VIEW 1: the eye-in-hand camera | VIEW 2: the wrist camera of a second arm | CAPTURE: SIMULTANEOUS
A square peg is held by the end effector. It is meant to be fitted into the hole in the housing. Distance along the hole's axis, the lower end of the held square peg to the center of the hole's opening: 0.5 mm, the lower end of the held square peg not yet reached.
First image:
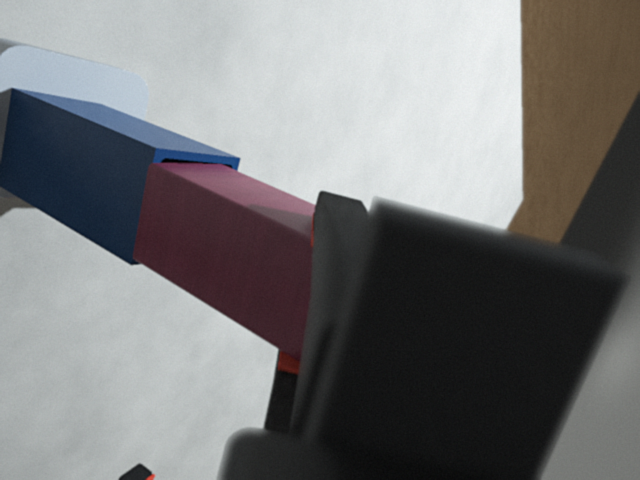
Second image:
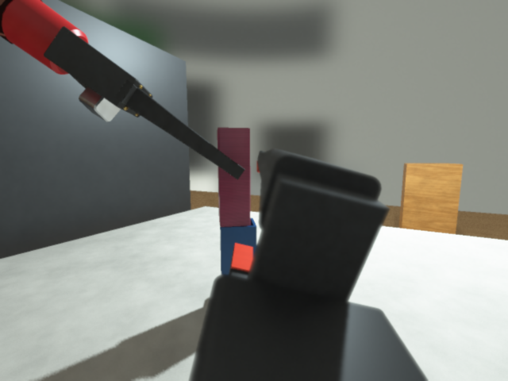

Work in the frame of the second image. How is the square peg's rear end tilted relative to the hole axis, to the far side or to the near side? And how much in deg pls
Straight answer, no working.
near side, 1°
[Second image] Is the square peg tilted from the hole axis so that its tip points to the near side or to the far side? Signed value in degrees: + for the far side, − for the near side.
+1
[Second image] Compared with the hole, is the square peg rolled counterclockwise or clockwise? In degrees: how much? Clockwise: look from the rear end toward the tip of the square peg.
counterclockwise, 3°
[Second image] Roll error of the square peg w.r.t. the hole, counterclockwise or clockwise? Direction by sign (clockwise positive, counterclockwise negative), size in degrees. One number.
-3
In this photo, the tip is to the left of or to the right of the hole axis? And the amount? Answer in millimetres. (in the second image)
left, 4.1 mm
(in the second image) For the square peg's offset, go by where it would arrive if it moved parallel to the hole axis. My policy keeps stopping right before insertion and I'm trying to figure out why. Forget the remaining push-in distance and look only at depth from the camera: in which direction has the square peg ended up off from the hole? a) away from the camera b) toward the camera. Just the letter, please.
b
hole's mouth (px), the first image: (189, 208)
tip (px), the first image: (180, 210)
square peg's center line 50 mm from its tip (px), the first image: (298, 271)
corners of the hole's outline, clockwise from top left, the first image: (161, 157), (233, 164), (212, 250), (139, 256)
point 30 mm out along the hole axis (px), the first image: (255, 240)
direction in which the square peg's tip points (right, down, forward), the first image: [-0.78, -0.37, 0.50]
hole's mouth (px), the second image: (237, 222)
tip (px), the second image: (233, 222)
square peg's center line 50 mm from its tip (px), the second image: (233, 176)
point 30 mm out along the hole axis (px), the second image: (237, 195)
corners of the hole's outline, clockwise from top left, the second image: (223, 219), (250, 218), (253, 225), (222, 226)
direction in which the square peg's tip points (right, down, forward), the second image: [0.00, 0.99, 0.15]
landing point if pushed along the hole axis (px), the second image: (233, 222)
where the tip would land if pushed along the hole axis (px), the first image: (179, 209)
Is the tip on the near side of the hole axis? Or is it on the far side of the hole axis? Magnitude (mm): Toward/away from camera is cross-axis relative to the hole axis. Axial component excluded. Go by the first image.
near side, 3.7 mm
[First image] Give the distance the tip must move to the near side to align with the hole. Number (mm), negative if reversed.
-3.7
